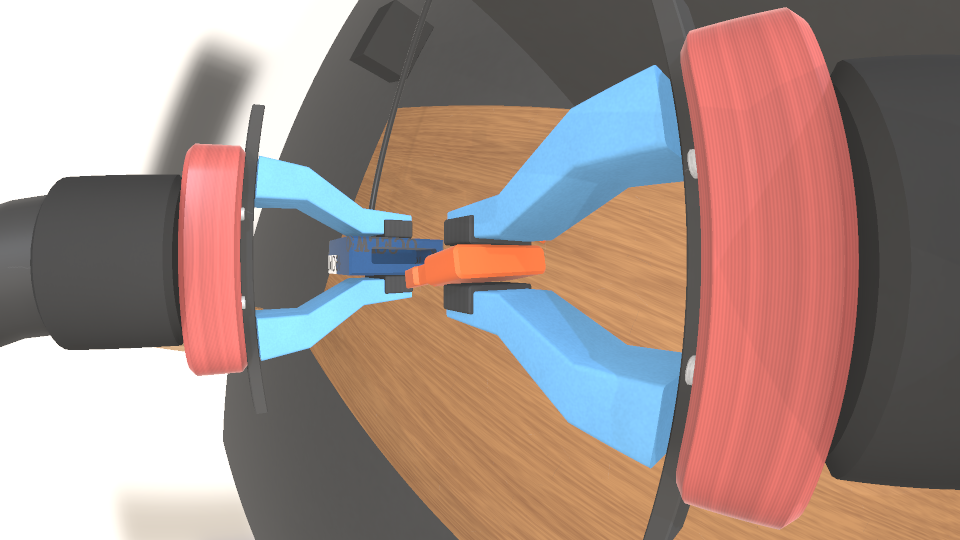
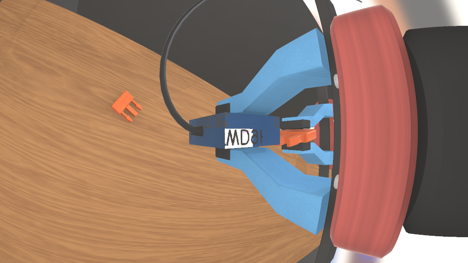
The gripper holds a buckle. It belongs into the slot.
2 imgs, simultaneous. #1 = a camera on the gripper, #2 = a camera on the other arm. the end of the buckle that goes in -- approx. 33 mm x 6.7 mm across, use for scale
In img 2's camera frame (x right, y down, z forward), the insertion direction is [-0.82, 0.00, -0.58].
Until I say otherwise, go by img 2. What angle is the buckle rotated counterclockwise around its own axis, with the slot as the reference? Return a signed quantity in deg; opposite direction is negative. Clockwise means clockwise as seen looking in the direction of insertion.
2
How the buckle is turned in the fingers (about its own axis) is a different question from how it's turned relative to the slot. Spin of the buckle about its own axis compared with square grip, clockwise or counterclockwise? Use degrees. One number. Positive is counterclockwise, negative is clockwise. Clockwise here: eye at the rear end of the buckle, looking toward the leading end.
2
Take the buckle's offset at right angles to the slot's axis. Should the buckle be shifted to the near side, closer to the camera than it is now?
Yes
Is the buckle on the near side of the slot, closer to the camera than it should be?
No
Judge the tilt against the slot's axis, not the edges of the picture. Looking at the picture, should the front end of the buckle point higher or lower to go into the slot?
higher
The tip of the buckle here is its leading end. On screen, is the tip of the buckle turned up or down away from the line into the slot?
down
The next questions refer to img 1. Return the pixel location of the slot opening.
x=405, y=255
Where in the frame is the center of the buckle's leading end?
x=439, y=277
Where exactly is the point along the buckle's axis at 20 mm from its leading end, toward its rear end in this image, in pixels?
x=468, y=270
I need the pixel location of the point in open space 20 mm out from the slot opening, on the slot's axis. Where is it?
x=426, y=254
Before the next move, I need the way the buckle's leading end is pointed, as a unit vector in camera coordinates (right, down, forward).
[-0.60, 0.15, 0.78]
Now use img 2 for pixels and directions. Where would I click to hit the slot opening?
x=252, y=131
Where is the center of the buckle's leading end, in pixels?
x=275, y=141
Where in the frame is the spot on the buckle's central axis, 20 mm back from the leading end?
x=289, y=137
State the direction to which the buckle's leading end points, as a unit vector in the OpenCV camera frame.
[-0.81, 0.17, -0.57]
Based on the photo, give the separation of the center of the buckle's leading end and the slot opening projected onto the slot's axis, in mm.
27.9
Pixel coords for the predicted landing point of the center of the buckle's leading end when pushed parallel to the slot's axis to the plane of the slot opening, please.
x=251, y=143
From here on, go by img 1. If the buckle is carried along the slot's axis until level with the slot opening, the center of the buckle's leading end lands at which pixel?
x=408, y=275
